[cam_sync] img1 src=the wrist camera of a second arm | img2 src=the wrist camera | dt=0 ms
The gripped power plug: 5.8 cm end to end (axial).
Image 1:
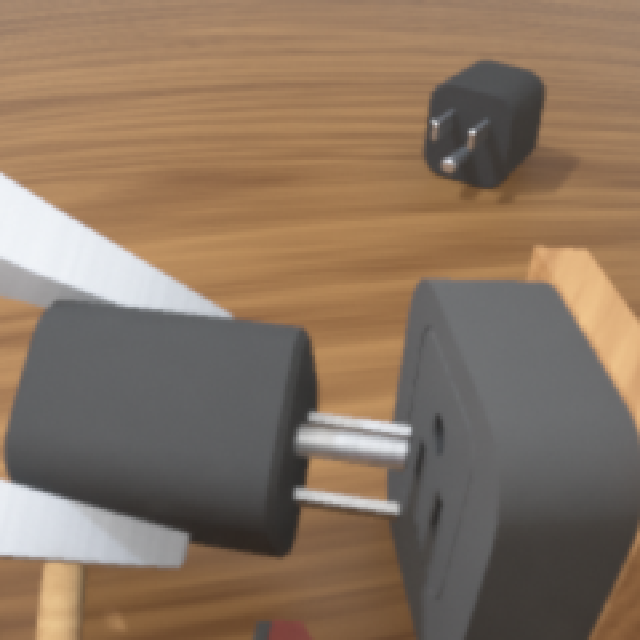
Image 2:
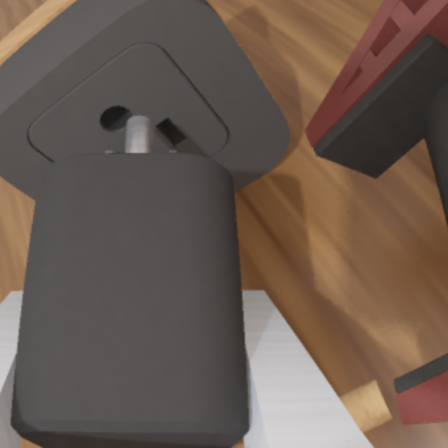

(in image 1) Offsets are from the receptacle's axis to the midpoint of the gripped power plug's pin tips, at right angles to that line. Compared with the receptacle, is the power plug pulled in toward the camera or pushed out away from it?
Pulled in
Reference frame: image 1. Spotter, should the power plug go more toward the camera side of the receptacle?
No
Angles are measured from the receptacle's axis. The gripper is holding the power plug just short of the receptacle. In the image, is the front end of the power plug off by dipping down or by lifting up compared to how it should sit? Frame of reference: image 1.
down
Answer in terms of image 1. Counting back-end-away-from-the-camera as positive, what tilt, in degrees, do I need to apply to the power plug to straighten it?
-13.4 degrees
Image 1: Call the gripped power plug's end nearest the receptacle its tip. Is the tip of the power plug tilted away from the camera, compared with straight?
No
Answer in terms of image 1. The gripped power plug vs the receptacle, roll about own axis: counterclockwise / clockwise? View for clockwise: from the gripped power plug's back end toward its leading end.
Clockwise
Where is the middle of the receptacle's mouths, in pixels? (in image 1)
x=432, y=463
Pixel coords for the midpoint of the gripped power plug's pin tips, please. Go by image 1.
x=407, y=466
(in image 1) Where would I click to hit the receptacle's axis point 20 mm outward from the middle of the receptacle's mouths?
x=305, y=467
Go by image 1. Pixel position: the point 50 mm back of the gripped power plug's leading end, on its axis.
x=100, y=421
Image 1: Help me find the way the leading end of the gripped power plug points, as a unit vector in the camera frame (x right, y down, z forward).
[0.98, 0.15, -0.12]
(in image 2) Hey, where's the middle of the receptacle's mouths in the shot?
x=133, y=136
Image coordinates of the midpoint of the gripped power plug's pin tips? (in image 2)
x=140, y=142
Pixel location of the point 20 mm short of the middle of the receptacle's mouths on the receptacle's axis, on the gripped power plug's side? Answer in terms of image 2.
x=154, y=202
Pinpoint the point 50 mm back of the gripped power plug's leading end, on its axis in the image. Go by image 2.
x=134, y=398
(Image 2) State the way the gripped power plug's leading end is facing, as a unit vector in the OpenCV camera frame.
[0.00, -0.92, 0.39]
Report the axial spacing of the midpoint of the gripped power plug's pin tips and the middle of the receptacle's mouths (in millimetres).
4 mm
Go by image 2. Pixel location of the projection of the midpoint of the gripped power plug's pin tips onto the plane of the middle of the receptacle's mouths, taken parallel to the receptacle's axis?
x=136, y=129
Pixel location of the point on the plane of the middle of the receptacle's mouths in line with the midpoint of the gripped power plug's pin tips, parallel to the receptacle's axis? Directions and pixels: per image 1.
x=435, y=465
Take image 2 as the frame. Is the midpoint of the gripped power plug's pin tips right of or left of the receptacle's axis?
Right
